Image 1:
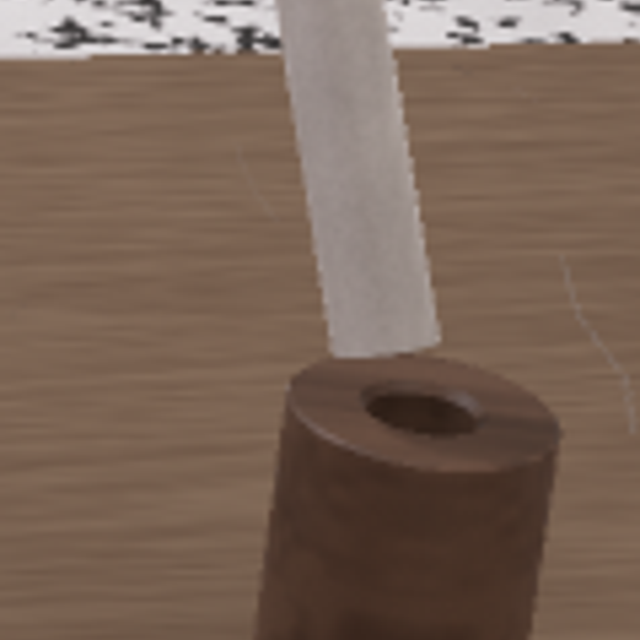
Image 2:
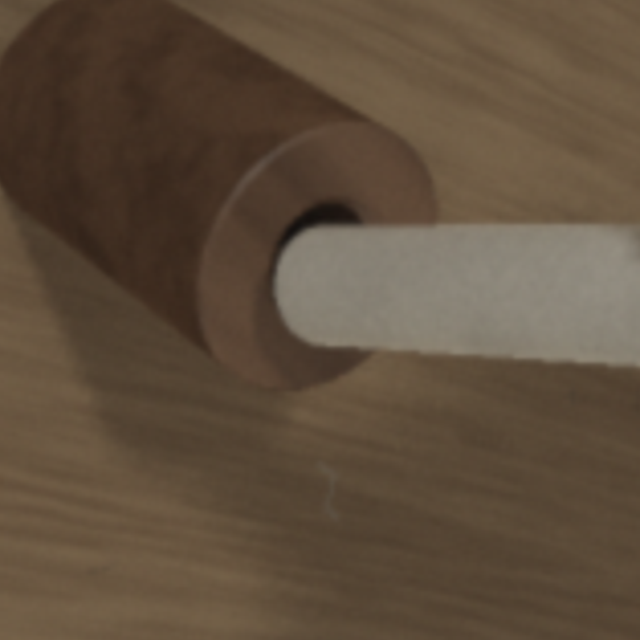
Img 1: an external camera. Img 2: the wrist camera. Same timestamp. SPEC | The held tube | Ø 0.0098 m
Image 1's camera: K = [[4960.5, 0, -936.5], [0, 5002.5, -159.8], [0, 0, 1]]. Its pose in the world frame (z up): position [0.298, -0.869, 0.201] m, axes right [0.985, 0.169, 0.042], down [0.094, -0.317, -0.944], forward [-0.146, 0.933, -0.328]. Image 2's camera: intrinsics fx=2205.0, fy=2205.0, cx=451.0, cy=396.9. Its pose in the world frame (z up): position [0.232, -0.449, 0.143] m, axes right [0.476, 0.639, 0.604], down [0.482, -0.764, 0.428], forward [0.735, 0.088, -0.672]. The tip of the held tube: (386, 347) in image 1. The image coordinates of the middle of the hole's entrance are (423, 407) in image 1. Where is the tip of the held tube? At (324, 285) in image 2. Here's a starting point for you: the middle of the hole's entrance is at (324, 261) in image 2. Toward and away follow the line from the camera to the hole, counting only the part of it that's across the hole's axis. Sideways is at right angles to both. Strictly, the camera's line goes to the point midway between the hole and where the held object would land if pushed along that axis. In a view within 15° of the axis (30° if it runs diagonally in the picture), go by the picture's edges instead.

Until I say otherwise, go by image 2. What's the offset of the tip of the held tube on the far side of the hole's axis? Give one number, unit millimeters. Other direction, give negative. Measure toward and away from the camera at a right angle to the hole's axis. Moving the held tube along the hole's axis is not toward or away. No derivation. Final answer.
-5
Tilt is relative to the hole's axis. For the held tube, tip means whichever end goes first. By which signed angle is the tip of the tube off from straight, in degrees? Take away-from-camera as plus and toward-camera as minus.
+13°
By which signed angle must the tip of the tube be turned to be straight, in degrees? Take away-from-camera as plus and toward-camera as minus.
-13°
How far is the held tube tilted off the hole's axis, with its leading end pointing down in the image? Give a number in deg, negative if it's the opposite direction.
18
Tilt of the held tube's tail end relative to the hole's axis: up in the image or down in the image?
up
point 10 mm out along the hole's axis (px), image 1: (437, 309)
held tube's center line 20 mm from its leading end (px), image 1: (351, 133)
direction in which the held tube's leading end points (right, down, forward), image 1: [0.16, 0.99, 0.00]
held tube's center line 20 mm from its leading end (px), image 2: (477, 290)
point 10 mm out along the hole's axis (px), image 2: (393, 308)
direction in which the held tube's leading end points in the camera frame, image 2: [-0.62, -0.06, 0.78]
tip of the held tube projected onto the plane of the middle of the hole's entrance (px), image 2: (280, 254)
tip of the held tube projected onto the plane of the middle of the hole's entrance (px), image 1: (376, 412)
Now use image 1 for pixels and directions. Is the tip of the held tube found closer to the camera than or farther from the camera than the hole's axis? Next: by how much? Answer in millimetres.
3 mm closer
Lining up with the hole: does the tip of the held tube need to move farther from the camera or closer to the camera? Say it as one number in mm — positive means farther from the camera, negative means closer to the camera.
3
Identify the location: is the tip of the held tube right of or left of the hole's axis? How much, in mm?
4 mm left
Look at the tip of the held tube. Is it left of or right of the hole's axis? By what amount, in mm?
4 mm left
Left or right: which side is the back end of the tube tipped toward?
Left
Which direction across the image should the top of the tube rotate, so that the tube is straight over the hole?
Right
